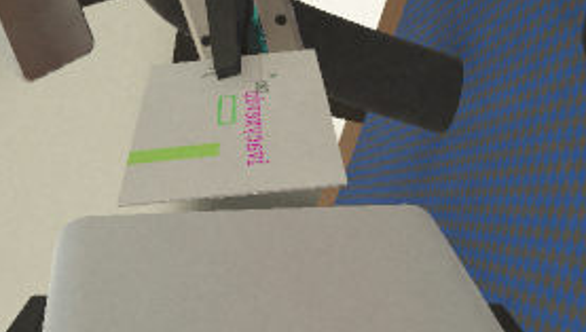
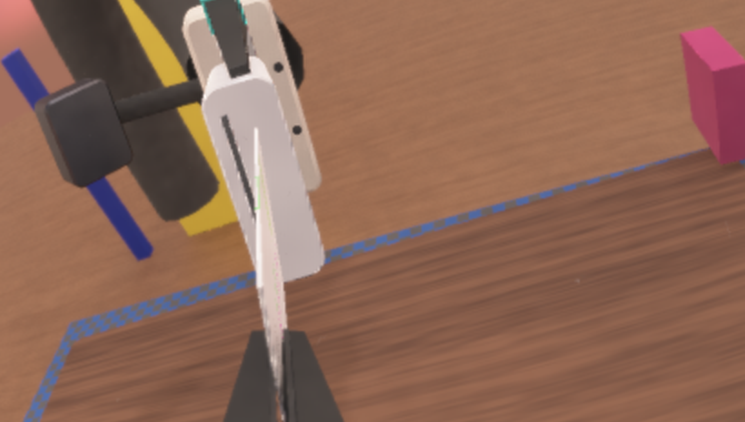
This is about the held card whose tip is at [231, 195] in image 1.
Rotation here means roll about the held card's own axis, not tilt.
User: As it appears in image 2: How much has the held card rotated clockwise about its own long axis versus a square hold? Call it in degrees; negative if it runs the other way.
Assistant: -11

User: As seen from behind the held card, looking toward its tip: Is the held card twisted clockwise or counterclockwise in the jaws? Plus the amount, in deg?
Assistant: 11 degrees counterclockwise
